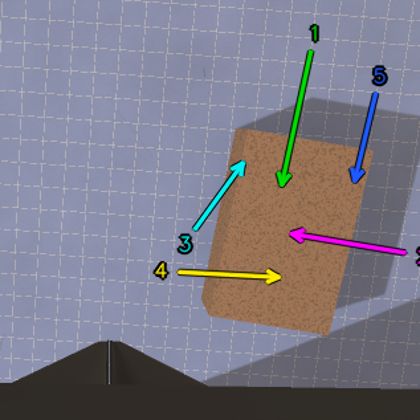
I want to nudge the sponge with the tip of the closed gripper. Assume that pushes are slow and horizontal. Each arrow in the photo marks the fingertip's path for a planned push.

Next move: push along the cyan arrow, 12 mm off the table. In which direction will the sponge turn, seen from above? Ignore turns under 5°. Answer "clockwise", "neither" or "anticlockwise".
clockwise

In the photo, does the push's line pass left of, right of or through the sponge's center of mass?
Left of it

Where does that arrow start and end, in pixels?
From (195, 228) to (242, 163)
